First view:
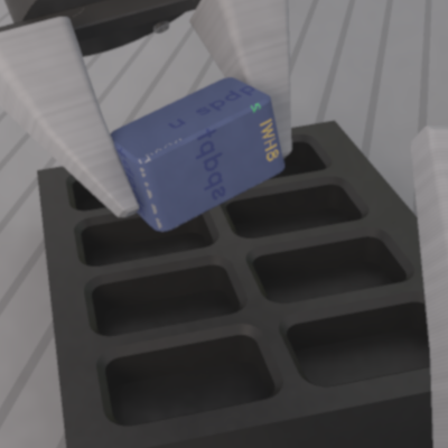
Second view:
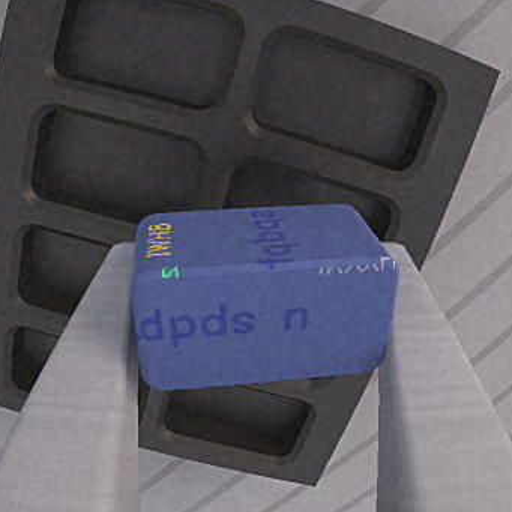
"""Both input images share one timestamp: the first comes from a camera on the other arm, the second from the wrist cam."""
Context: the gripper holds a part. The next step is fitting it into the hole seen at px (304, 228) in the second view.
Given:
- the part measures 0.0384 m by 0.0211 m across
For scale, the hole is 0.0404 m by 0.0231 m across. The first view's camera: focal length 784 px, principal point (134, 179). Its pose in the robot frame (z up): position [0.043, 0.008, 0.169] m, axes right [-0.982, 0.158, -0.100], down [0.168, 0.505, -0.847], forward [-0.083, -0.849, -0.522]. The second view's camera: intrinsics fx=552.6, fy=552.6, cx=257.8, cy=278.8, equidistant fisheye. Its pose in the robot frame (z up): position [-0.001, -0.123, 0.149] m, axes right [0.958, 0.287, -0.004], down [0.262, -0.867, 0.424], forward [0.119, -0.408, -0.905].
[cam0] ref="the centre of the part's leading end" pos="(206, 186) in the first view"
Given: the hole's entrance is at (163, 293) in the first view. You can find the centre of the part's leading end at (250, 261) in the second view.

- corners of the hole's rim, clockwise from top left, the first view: (88, 281), (222, 257), (244, 306), (98, 333)
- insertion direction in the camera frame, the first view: [0.10, 0.85, 0.52]
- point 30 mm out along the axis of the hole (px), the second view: (316, 281)
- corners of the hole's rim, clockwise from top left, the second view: (236, 159), (398, 208), (365, 291), (210, 248)
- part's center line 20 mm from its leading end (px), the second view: (268, 324)
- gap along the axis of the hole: 34.7 mm
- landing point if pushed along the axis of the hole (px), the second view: (252, 203)
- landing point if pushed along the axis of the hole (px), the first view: (212, 290)
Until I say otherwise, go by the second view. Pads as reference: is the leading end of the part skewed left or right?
left
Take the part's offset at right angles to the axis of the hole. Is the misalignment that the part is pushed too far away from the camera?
No
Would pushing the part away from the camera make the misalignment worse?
No
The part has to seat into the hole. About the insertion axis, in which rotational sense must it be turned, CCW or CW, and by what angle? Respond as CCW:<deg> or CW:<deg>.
CW:17
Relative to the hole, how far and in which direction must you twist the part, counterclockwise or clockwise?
Twist it 17° clockwise.
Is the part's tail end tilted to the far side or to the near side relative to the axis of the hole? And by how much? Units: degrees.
far side, 5°
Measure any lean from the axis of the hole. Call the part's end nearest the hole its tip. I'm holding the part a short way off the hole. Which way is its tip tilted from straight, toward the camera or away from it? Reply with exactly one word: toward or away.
toward
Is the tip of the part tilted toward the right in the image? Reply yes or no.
no
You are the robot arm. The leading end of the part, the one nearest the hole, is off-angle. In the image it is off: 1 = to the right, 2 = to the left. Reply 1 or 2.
2
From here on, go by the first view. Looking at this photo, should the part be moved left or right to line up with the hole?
It should be moved left.
